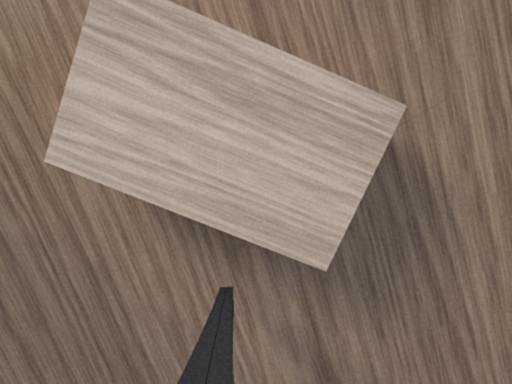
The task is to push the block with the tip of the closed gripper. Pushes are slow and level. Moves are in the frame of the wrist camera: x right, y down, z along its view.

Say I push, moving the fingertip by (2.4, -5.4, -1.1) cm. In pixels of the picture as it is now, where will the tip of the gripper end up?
(304, 129)

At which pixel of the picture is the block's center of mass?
(227, 131)

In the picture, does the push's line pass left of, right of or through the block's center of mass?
Right of it

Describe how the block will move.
It slides, and turns counterclockwise by about 40° (seen from above).
